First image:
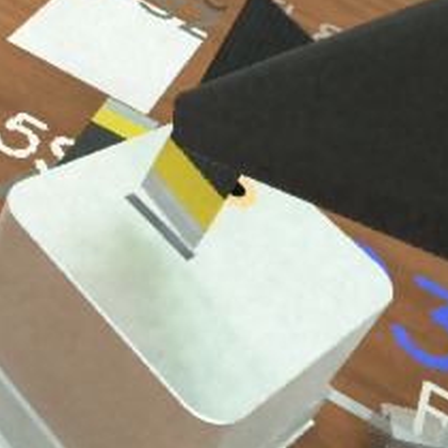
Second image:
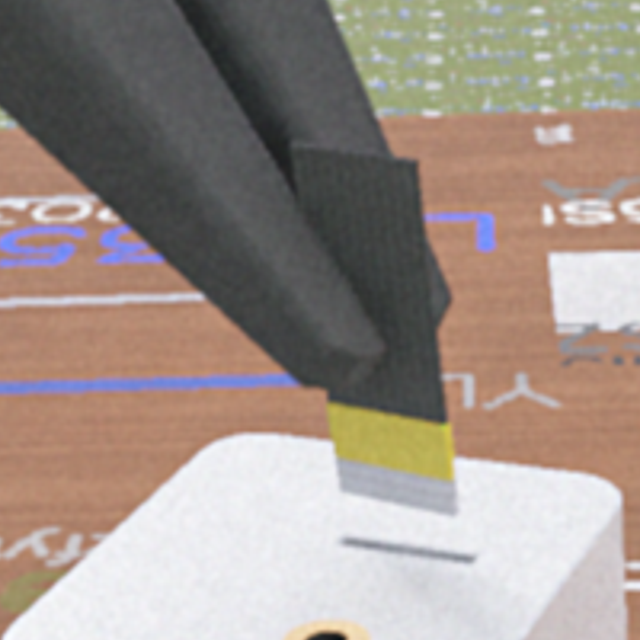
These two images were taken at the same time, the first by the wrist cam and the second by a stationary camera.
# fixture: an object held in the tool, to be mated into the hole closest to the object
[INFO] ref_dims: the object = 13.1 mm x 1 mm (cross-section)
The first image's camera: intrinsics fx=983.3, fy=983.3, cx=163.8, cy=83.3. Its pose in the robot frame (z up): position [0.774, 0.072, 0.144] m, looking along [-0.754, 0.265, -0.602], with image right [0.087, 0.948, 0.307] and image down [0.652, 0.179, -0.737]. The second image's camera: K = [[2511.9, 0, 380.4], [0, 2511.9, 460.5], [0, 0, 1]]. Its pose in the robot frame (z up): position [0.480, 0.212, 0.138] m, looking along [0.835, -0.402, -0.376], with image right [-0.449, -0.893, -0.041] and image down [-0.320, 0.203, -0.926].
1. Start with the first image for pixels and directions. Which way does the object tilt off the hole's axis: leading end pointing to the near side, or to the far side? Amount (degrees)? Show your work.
Leading end at [167, 216]
30 mm back along its center line: [263, 56]
If it were straight, that would be at [250, 58]
The difference has a component of 8.6 px to the far side
At about 3.8 px/mm, that's 8.6 / 3.8 = 2.3 mm
Its rear end leans asin(2.3 / 30) = 4° that way, so its leading end points to the near side
=> Near side, 4°

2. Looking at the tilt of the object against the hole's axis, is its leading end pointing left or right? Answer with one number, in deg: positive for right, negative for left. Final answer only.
-3

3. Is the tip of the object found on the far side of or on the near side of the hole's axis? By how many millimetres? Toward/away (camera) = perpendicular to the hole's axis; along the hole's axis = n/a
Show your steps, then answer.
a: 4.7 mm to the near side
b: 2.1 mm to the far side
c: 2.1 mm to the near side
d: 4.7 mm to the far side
The first image: leading end at [167, 216], hole at [160, 224]
The second image: leading end at [399, 502], hole at [406, 548]
Let g be the gap along the axis, d the offset away from the first image's camera, and s the offset to the right in the first image
s ≈ 0.4 mm
In the first image it looks 1.6 mm out along the axis: 0.76 g + 0.65 d = 1.6
In the second image it looks 4.4 mm out along the axis: 0.88 g - 0.47 d = 4.4
Solving: g = 3.9 mm, d = -2.1 mm
=> c

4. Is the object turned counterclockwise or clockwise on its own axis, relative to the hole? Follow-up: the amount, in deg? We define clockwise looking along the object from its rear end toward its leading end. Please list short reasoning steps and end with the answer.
Across its leading end, its midline runs from [142, 185] to [193, 248]
Matched to the hole, that would run from [138, 186] to [197, 247]
So it's rolled about 8° clockwise
=> Clockwise, 8°

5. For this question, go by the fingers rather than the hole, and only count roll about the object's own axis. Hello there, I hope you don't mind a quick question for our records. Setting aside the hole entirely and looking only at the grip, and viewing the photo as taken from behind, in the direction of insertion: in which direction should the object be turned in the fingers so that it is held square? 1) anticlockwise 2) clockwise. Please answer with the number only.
2
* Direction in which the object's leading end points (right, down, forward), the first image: [-0.42, 0.77, 0.49]
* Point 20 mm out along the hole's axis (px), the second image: [392, 357]
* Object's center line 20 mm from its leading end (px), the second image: [375, 318]
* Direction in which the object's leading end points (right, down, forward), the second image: [0.11, 0.86, 0.50]
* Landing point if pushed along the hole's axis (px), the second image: [401, 538]
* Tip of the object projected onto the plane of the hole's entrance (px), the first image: [158, 234]
